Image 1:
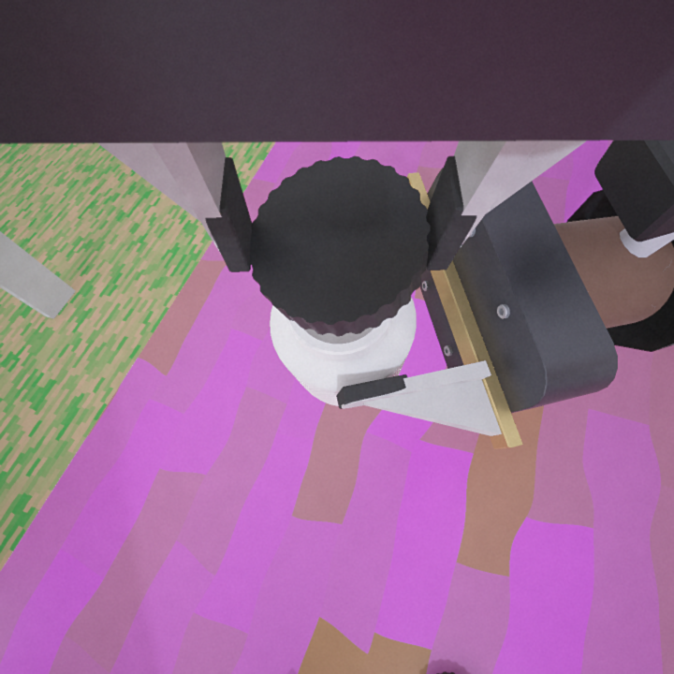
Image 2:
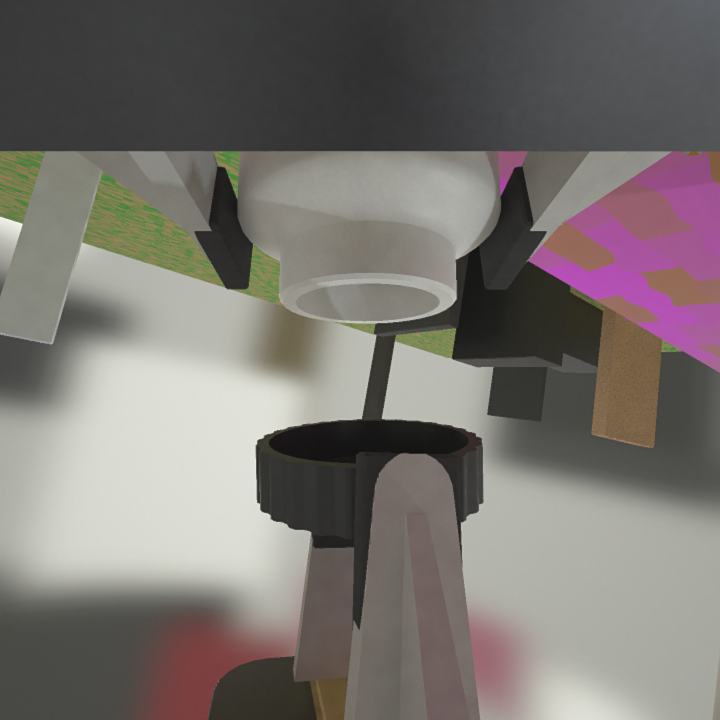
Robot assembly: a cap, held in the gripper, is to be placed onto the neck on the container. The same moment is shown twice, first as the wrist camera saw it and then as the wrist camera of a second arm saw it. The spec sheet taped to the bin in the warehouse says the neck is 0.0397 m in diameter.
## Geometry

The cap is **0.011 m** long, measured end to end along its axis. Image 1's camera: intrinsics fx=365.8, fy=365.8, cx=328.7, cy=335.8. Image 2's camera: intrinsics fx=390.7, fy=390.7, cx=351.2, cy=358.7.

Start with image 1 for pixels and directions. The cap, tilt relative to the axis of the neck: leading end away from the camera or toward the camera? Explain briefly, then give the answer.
Leading end at [341, 255]
10 mm back along its center line: [334, 237]
If it were straight, that would be at [339, 235]
The difference has a component of 1.4 px toward the camera
At about 3.43 px/mm, that's 1.4 / 3.43 = 0.4 mm
Its tail end leans asin(0.4 / 10) = 2° that way, so its leading end points away from the camera
=> away
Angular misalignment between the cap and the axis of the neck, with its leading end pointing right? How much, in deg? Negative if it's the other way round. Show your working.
Leading end at [341, 255]
10 mm back along its center line: [334, 237]
If it were straight, that would be at [339, 235]
The difference has a component of 5.1 px left
At about 3.97 px/mm, that's 5.1 / 3.97 = 1.3 mm
Its tail end leans asin(1.3 / 10) = 7° that way, so its leading end points right
=> 7
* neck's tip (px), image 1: [338, 300]
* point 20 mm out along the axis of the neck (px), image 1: [334, 273]
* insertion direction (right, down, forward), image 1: [0.09, 0.31, 0.95]
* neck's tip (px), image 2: [367, 305]
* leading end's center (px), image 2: [367, 436]
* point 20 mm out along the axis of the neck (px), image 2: [367, 393]
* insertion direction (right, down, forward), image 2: [0.00, -0.99, 0.12]
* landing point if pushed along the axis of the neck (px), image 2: [367, 302]
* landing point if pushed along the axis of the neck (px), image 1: [346, 298]
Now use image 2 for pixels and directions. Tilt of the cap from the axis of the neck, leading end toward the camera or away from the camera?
toward
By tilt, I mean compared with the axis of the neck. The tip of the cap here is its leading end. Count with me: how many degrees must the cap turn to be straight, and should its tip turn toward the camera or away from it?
8 degrees, away from the camera.
